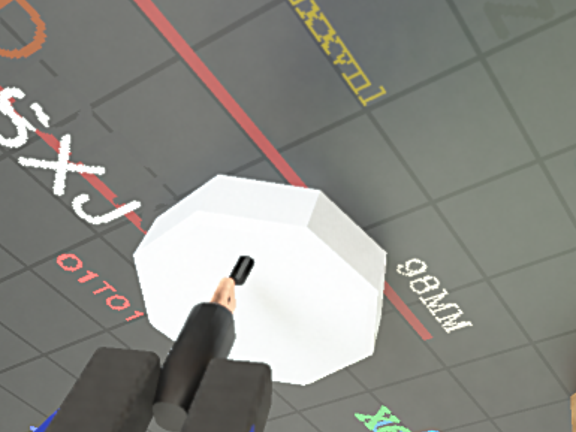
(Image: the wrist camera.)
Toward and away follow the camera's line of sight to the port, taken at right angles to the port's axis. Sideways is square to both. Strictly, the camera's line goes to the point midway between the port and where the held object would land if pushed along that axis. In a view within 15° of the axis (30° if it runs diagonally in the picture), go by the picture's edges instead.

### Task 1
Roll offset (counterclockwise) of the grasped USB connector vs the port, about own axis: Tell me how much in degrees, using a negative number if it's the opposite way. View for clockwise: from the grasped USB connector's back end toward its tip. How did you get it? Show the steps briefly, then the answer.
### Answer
Across its tip, its midline runs from [221, 291] to [235, 293]
Matched to the port, that would run from [222, 289] to [235, 295]
So it's rolled about 22° counterclockwise
So: 22
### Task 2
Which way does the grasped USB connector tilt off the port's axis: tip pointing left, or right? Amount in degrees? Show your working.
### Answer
Tip at [228, 292]
20 mm back along its center line: [185, 385]
If it were straight, that would be at [186, 385]
The difference has a component of 0.6 px left
At about 6.78 px/mm, that's 0.6 / 6.78 = 0.1 mm
Its back end leans asin(0.1 / 20) = 0° that way
So: 0 degrees
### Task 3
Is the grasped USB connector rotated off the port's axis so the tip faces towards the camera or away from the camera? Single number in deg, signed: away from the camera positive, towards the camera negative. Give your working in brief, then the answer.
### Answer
Tip at [228, 292]
20 mm back along its center line: [185, 385]
If it were straight, that would be at [186, 385]
The difference has a component of 0.0 px towards the camera
At about 3.65 px/mm, that's 0.0 / 3.65 = 0.0 mm
Its back end leans asin(0.0 / 20) = 0° that way
So: 0
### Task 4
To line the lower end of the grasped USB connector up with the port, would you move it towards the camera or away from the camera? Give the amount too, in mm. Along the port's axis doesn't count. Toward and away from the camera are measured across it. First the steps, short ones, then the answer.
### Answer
Tip at [228, 292], port at [241, 270]
Gap along the axis ≈ 4.5 mm
Pushed straight in, it lands at [237, 274]
Its miss has a component of 5.1 px away from the camera
Scale that way ≈ 3.72 px/mm
Offset = 5.1 / 3.72 = 1.4 mm
So: towards, 1.4 mm
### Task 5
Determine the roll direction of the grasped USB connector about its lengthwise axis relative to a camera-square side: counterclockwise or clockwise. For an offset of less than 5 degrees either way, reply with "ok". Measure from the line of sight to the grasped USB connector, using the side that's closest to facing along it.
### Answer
counterclockwise
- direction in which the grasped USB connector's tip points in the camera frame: [0.07, -0.66, 0.75]
